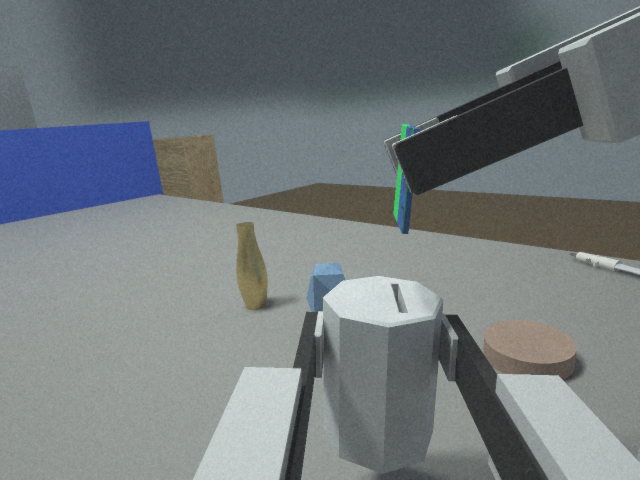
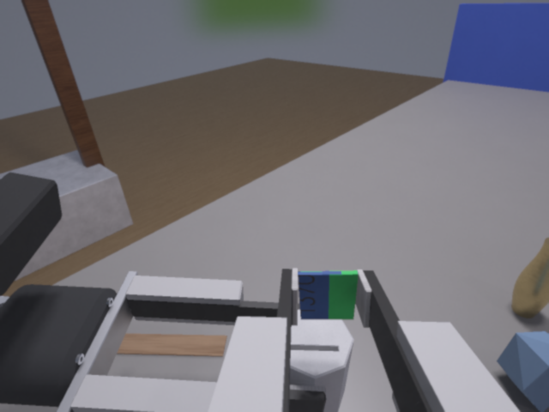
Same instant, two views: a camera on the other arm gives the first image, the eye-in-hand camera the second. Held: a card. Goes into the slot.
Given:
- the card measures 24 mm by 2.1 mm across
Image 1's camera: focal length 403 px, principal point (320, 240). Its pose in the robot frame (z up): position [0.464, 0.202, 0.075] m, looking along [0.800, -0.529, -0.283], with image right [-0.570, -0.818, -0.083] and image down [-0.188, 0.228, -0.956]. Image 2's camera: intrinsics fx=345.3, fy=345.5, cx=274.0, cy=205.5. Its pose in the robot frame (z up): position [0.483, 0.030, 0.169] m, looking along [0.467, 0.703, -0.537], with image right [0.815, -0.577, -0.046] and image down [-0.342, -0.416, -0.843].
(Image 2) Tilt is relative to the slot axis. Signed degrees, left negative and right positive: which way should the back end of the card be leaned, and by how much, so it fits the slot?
+3°

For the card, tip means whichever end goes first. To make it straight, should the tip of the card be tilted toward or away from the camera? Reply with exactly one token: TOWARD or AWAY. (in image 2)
TOWARD
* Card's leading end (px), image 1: (400, 223)
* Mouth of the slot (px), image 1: (399, 296)
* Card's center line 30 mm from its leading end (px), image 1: (409, 132)
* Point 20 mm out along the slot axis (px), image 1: (401, 240)
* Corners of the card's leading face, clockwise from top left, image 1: (393, 214), (399, 214), (408, 234), (401, 234)
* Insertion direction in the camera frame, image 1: [0.01, 0.96, 0.27]
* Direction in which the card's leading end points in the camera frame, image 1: [-0.03, 0.95, 0.32]
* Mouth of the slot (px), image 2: (313, 347)
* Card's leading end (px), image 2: (326, 318)
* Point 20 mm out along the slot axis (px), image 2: (315, 324)
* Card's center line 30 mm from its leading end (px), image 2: (327, 275)
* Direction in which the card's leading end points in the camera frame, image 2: [0.09, 0.77, 0.63]
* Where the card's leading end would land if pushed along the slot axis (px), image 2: (323, 348)
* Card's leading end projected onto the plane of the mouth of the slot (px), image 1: (397, 290)
